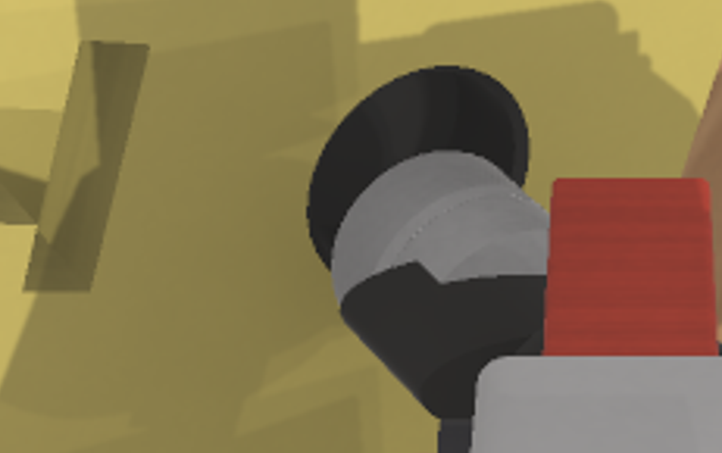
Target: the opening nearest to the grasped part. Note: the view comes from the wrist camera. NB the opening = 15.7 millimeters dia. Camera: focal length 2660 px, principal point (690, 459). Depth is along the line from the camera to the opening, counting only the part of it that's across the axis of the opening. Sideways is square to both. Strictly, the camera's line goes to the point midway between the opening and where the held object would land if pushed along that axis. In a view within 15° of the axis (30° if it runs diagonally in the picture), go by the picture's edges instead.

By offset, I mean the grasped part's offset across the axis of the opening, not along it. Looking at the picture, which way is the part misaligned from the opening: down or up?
Down
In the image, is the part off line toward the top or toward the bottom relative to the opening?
Toward the bottom
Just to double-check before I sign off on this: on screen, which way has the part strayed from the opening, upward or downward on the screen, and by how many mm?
Downward, 2.9 mm
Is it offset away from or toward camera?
Away
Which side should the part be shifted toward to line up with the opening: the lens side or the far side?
the lens side
